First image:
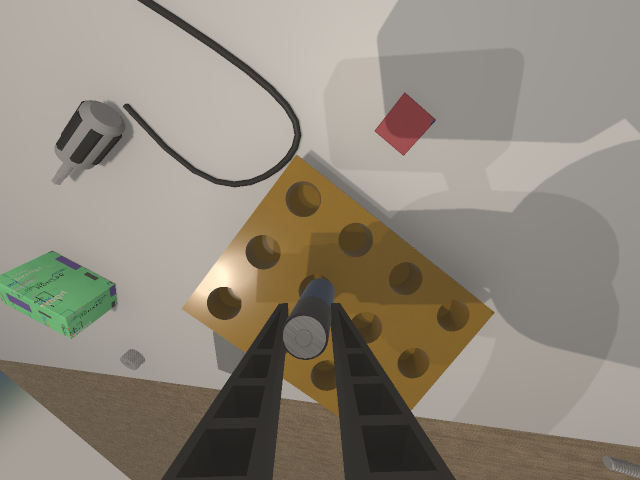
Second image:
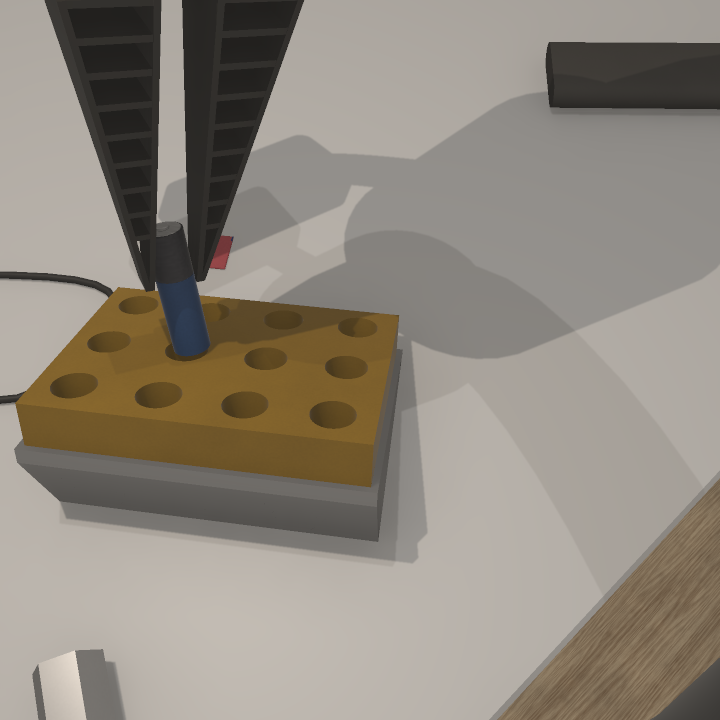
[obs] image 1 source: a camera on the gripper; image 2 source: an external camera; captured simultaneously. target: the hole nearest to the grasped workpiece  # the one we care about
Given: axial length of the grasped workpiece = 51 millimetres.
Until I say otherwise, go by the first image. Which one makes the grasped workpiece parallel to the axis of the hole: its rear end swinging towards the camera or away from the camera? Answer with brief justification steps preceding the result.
Tip at [320, 292]
50 mm back along its center line: [304, 337]
If it were straight, that would be at [326, 345]
The difference has a component of 9.7 px towards the camera
At about 3.21 px/mm, that's 9.7 / 3.21 = 3.0 mm
Its rear end leans asin(3.0 / 50) = 3° that way, so its tip points away from the camera
=> Away
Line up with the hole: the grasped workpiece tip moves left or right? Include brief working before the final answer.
Tip at [320, 292], hole at [315, 291]
Gap along the axis ≈ 1.1 mm
Pushed straight in, it lands at [320, 291]
Its miss has a component of 4.4 px right
Scale that way ≈ 2.05 px/mm
Offset = 4.4 / 2.05 = 2.1 mm
=> Left
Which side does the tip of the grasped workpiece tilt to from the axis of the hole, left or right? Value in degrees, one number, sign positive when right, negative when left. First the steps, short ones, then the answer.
Tip at [320, 292]
50 mm back along its center line: [304, 337]
If it were straight, that would be at [326, 345]
The difference has a component of 21.7 px left
At about 3.39 px/mm, that's 21.7 / 3.39 = 6.4 mm
Its rear end leans asin(6.4 / 50) = 7° that way, so its tip points right
=> 7
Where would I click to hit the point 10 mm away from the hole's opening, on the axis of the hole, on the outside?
[316, 297]
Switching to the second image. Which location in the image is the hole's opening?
[186, 350]
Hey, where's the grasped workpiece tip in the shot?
[192, 346]
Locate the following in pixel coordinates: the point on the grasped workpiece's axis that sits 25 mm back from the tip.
[178, 290]
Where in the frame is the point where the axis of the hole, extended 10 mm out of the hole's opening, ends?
[184, 327]
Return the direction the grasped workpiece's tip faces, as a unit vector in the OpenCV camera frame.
[0.10, 0.84, 0.54]
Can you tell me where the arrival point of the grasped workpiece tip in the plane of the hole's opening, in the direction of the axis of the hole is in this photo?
[192, 349]
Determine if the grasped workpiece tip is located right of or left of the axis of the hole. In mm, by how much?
2.2 mm right
